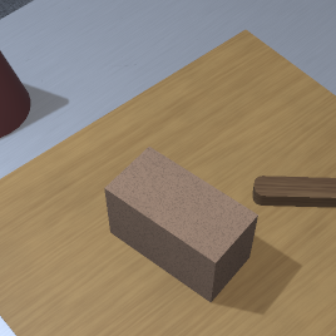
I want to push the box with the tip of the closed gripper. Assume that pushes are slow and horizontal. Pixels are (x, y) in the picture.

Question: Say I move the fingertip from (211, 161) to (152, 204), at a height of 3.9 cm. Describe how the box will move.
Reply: It slides, and turns counterclockwise by about 35° (seen from above).
